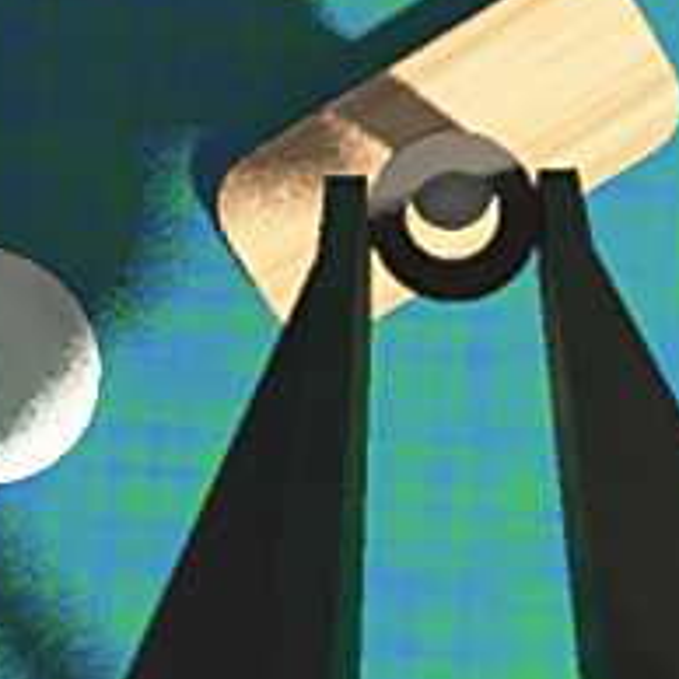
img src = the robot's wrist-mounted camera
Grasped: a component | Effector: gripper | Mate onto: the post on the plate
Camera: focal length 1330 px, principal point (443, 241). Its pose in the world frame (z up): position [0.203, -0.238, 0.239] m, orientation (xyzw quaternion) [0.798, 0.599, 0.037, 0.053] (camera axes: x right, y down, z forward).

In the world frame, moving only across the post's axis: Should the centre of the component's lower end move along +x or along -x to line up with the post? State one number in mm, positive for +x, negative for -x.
-3
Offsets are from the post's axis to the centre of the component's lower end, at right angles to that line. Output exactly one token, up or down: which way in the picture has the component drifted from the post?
down
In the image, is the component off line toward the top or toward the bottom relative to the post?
Toward the bottom
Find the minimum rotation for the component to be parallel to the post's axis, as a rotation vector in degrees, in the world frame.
[3, -1, 0]
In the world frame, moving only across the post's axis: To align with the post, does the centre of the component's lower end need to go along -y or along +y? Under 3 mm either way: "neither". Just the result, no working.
neither
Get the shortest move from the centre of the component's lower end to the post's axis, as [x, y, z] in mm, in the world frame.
[-2.8, 0.7, 0.0]
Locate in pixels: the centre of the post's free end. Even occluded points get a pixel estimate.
(451, 188)
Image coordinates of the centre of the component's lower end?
(452, 212)
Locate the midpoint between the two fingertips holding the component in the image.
(452, 200)
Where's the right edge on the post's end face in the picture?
(488, 188)
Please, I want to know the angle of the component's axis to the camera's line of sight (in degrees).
7
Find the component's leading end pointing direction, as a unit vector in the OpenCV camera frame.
[-0.04, -0.13, 0.99]
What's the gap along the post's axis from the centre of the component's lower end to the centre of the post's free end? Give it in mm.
Unclear when looking along the axis: about 0 to 14 mm. A side view would help.
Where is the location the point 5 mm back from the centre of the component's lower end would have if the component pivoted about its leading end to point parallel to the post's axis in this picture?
(452, 217)
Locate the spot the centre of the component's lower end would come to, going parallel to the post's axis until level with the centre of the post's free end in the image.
(452, 211)
